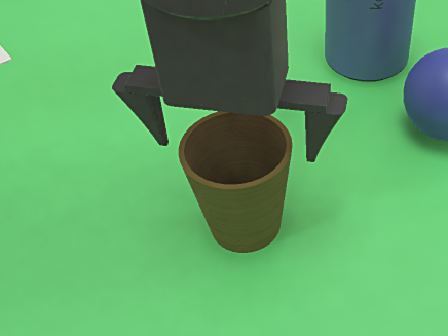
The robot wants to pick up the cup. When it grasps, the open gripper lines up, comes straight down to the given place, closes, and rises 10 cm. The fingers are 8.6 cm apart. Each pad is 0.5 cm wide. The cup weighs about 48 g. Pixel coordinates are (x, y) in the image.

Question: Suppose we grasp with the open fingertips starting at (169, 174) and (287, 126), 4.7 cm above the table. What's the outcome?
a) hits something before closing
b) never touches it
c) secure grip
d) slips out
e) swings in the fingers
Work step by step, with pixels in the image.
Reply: Way in: clear.
The fingers overlap it by 3.0 cm from their tips.
They meet a corner or a slope.
That's too steep for friction to hold.
Answer: d
